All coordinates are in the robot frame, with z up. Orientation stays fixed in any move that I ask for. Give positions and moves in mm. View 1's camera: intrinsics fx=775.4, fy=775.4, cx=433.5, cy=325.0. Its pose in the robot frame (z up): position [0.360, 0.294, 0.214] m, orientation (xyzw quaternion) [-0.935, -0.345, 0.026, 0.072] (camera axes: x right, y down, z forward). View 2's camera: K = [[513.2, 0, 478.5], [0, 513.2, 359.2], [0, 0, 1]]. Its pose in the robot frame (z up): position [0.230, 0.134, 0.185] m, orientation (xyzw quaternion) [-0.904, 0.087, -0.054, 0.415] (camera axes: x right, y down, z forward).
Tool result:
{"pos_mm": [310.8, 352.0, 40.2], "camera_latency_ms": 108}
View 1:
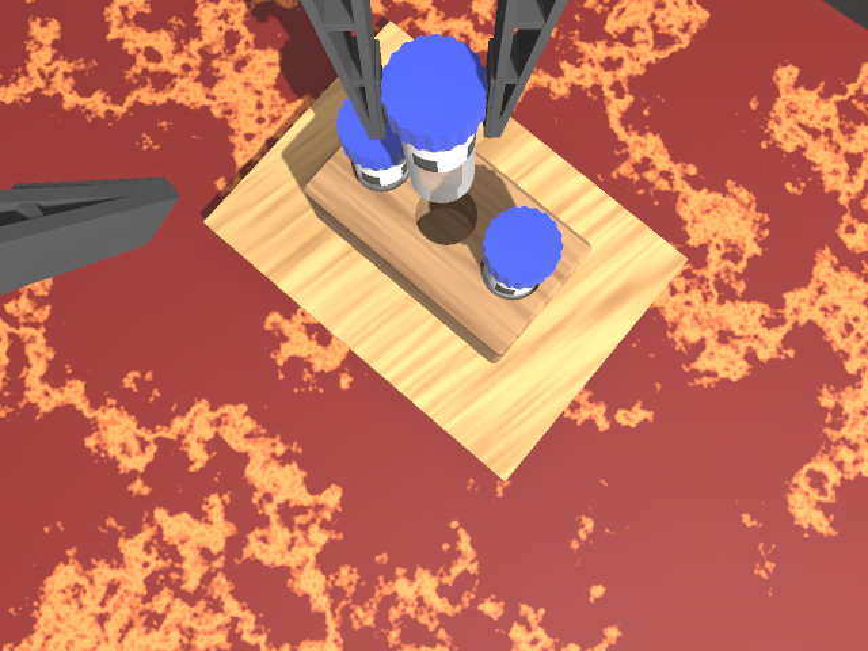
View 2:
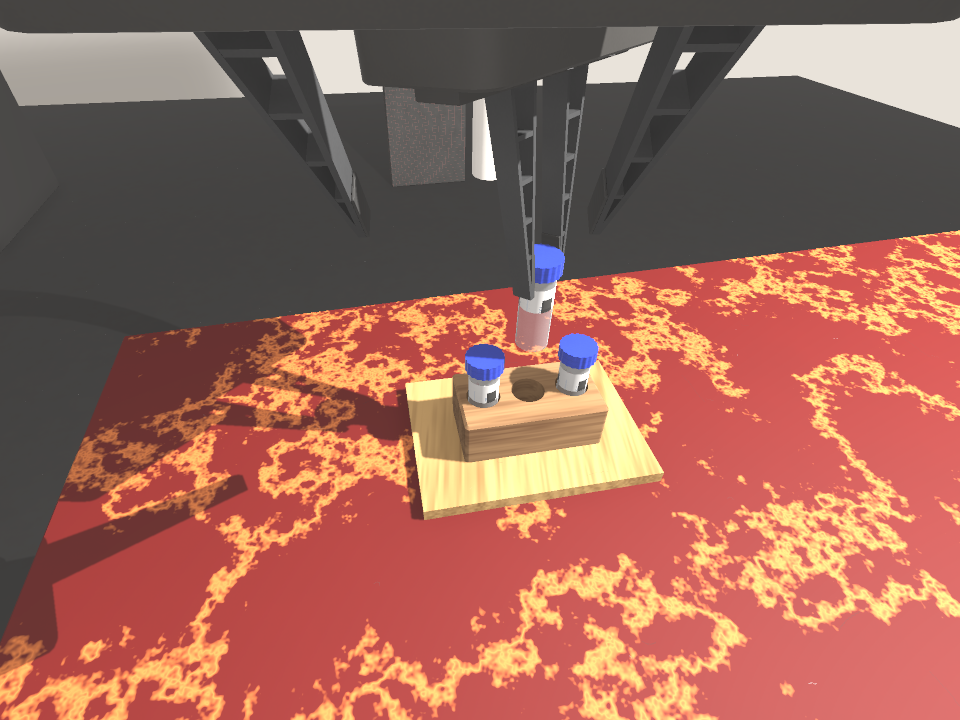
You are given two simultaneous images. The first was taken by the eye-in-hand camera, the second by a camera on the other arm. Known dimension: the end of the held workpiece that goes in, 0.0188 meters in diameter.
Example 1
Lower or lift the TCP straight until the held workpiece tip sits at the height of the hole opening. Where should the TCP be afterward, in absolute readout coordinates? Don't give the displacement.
[310.8, 352.0, 0.5]

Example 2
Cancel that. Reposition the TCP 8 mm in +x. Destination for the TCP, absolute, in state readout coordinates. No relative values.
[318.8, 352.0, 40.2]
